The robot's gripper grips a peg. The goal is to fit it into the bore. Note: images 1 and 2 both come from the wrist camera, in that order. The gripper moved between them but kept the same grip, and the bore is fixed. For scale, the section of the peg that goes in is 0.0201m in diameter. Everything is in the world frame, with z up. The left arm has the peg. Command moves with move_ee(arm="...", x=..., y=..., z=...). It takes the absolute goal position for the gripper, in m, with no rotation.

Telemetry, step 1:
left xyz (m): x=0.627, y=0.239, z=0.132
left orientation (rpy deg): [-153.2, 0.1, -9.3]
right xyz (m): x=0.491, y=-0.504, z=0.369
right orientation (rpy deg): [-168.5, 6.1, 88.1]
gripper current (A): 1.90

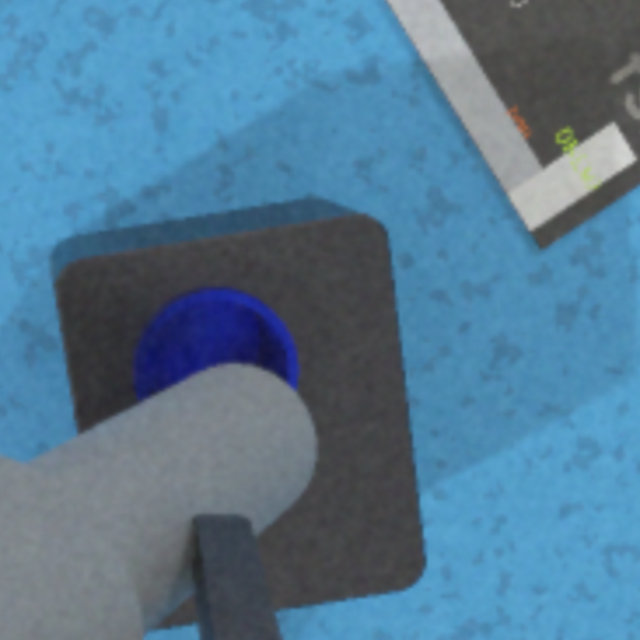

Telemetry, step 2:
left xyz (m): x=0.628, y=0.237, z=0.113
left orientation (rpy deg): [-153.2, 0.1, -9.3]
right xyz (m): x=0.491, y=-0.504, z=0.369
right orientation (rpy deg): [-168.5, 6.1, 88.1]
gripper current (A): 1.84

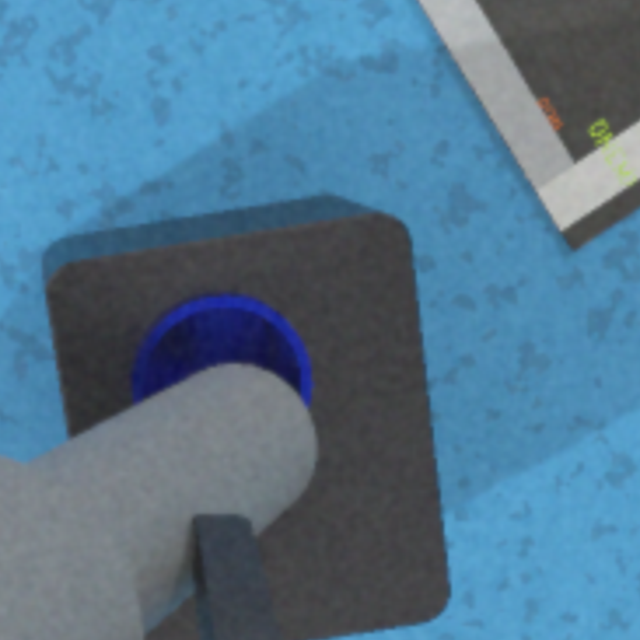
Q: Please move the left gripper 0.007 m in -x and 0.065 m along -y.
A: move_ee(arm="left", x=0.621, y=0.172, z=0.113)
